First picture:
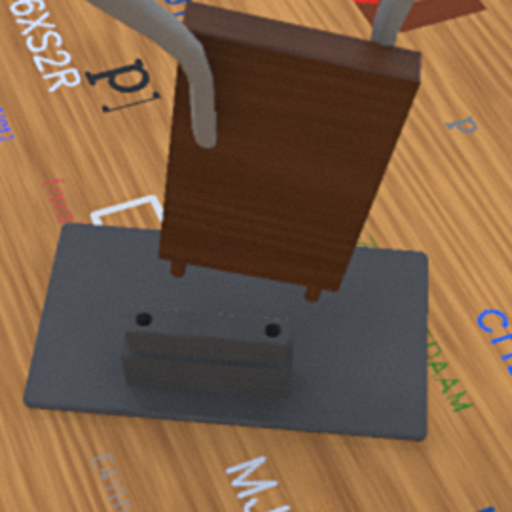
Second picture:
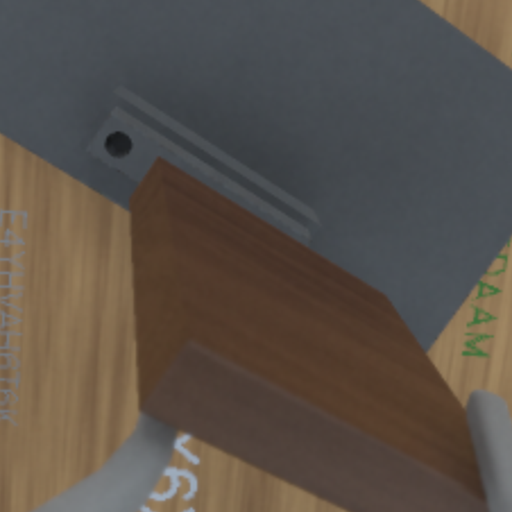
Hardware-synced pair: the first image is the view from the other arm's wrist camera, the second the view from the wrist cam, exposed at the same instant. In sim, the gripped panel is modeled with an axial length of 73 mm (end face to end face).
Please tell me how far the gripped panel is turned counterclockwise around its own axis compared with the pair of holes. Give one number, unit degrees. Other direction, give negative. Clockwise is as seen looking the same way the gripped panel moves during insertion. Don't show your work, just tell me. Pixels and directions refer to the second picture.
-1
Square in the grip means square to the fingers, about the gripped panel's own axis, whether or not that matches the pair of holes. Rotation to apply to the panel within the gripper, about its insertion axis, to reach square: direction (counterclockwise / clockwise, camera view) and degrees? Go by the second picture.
counterclockwise, 24°
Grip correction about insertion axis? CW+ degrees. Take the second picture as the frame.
-24°
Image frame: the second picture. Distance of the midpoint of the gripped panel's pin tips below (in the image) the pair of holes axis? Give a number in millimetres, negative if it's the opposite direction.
+3.3
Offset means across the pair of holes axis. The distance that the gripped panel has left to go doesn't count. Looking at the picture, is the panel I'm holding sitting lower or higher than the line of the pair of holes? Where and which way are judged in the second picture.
lower
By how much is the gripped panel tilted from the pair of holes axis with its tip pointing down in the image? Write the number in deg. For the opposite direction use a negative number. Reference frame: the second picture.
-6
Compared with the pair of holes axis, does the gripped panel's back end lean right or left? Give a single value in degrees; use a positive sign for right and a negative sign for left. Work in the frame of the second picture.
+6
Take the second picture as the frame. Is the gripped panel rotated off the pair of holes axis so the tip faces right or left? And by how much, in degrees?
left, 6 degrees
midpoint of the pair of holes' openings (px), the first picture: [208, 324]
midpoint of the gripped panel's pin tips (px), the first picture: [244, 285]
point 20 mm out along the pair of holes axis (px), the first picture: [206, 275]
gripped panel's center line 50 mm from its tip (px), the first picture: [281, 135]
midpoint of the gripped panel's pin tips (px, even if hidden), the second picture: [256, 231]
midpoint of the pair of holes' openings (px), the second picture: [201, 197]
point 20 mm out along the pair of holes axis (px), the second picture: [200, 223]
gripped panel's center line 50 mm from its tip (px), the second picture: [315, 368]
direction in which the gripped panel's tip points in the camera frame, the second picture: [-0.22, -0.33, 0.92]
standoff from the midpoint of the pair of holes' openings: 14.1 mm
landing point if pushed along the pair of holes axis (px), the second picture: [253, 212]
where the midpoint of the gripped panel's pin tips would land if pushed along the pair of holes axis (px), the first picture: [243, 319]
